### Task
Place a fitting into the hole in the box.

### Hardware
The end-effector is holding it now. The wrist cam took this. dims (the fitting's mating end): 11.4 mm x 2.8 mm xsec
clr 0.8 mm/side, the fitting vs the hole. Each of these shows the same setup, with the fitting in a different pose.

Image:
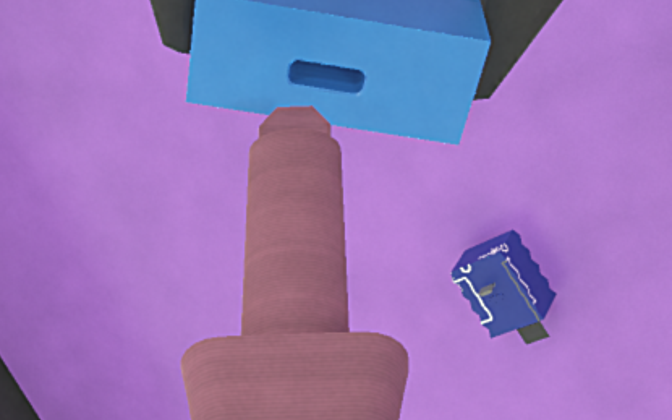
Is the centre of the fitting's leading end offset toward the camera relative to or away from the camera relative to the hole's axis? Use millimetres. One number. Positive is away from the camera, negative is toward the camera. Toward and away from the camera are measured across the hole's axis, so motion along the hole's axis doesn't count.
-0.6
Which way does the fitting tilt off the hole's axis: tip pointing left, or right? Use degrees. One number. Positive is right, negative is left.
-1
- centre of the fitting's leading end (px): (294, 110)
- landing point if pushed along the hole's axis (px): (296, 74)
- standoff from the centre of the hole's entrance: 12.1 mm

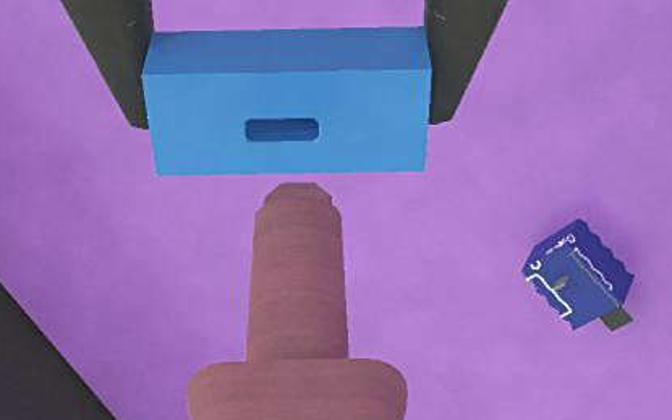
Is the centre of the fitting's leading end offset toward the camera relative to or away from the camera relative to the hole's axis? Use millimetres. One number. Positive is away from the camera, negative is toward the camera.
4.4
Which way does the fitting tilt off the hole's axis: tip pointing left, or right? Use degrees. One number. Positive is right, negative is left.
-1
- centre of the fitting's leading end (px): (297, 186)
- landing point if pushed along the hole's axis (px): (298, 154)
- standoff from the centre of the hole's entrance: 10.5 mm

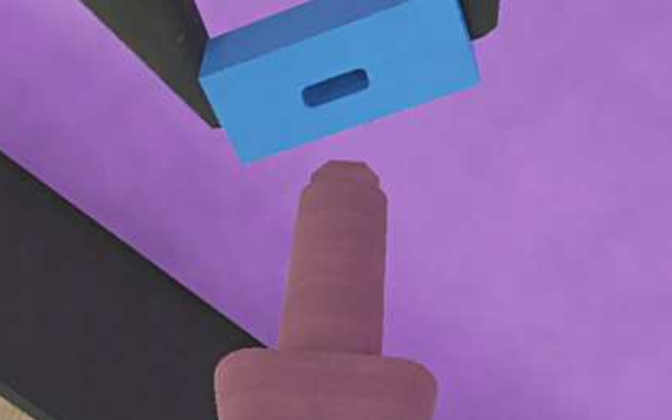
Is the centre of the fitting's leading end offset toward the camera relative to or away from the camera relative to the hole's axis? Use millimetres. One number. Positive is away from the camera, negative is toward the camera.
-0.4
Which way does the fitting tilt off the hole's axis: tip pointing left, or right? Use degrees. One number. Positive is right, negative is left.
2
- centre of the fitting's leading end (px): (346, 164)
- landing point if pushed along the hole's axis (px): (347, 87)
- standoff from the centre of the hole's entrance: 27.0 mm

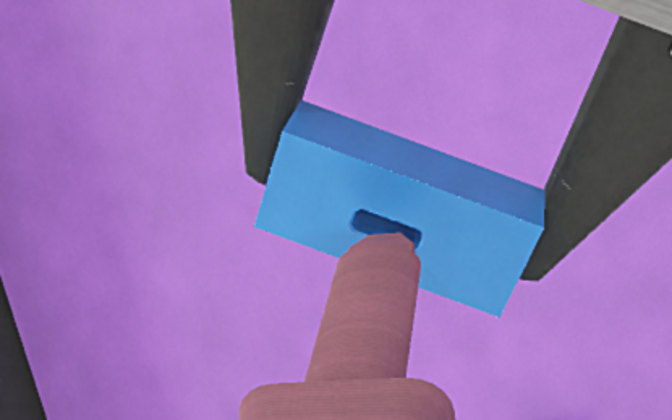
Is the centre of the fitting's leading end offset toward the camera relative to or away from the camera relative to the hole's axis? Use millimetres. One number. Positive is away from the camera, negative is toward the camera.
-1.6
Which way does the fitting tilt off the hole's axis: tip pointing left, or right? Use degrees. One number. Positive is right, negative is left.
-2
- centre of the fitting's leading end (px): (384, 237)
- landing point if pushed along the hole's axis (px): (389, 223)
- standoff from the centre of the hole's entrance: 6.1 mm

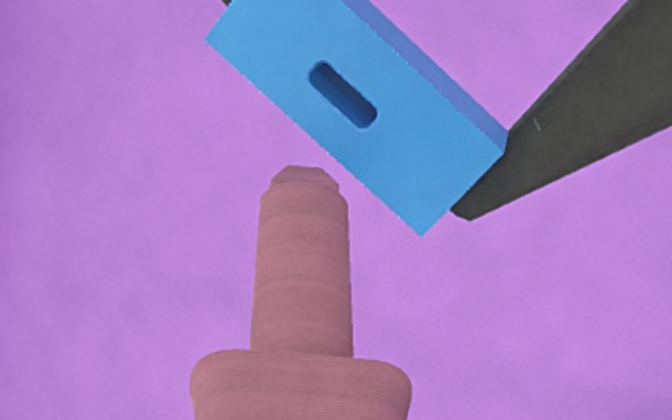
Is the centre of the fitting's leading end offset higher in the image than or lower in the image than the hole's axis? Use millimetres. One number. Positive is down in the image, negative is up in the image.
12.2
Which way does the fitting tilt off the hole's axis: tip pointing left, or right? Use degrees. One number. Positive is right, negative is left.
-11
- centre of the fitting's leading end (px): (304, 170)
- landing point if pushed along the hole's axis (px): (305, 168)
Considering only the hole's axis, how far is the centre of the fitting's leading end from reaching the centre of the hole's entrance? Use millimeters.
Unclear from nearly end-on: probably 0 to 17 mm. A side view would help.

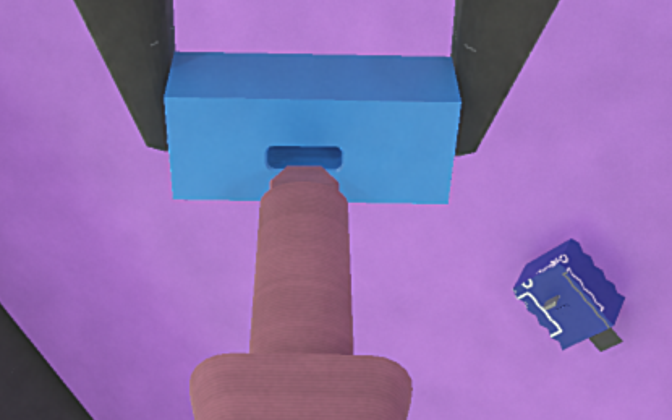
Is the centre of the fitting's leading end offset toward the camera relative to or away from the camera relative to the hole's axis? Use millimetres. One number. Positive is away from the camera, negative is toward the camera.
0.0
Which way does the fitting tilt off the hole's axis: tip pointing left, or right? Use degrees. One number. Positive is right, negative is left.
0
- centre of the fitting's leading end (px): (304, 170)
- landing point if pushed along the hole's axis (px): (304, 159)
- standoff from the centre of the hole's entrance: 3.6 mm
